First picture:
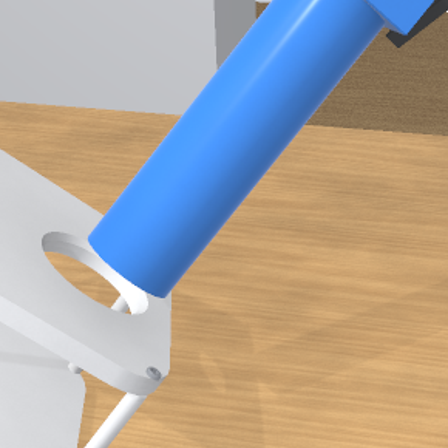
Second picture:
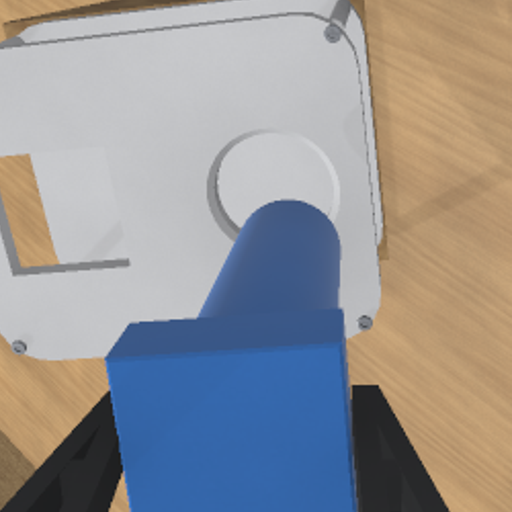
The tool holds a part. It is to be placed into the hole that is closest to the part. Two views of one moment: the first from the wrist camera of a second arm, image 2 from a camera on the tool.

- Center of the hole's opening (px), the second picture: (273, 194)
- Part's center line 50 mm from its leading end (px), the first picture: (237, 127)
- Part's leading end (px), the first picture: (127, 266)
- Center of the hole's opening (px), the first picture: (96, 272)
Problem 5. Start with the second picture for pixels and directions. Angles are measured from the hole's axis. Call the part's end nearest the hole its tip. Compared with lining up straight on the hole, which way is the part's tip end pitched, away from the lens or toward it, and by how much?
Away from the lens, 8°
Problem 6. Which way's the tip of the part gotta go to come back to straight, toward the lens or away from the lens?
Toward
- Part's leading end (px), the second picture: (288, 250)
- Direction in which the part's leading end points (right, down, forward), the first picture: [-0.64, 0.75, 0.18]
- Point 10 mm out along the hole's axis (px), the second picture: (268, 206)
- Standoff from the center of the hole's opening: 11.6 mm
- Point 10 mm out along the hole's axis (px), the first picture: (114, 246)
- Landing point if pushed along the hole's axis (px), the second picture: (293, 234)
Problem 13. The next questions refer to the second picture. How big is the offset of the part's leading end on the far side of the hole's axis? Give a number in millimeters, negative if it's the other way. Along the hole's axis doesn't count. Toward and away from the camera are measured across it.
9.4
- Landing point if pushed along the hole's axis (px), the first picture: (105, 296)
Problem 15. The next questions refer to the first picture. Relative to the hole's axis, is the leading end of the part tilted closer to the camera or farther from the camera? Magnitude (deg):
Closer, 8°
